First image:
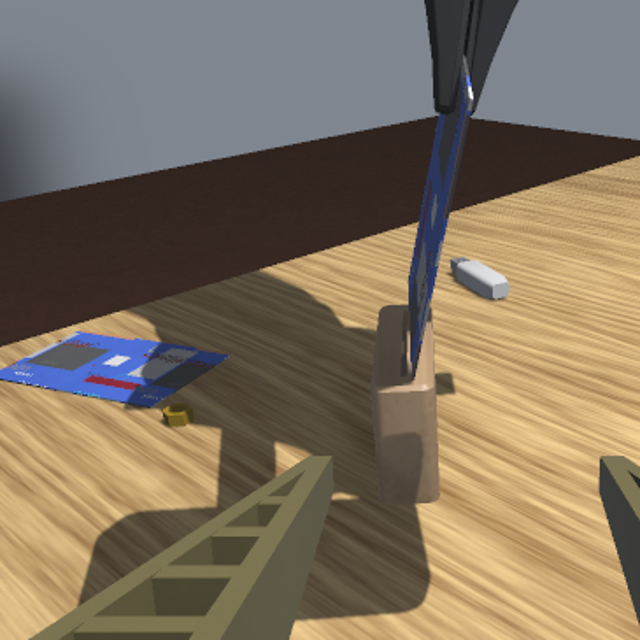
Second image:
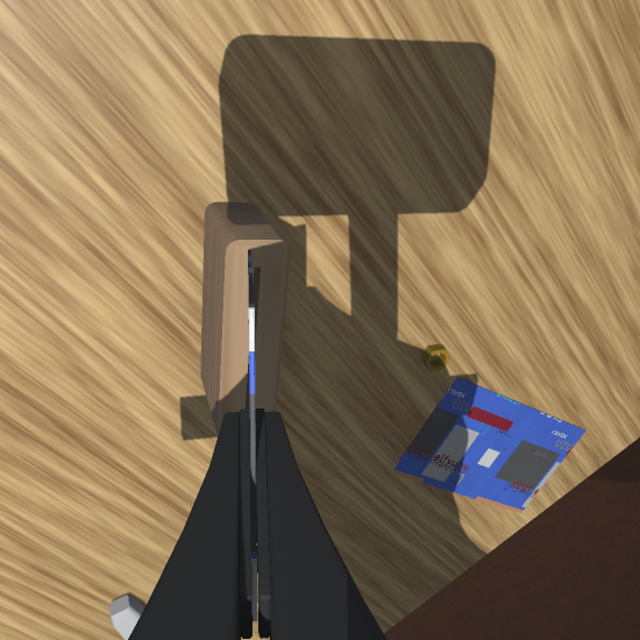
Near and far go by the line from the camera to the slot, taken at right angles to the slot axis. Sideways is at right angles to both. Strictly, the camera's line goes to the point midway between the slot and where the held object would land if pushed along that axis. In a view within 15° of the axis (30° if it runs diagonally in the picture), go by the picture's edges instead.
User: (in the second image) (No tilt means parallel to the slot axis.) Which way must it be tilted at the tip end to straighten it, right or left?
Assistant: left

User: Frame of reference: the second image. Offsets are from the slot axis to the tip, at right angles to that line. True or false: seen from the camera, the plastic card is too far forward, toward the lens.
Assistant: True

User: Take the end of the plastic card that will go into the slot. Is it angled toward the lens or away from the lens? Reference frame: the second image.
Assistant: Away from the lens

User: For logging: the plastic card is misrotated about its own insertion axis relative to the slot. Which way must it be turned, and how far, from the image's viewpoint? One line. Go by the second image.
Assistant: clockwise 2 degrees
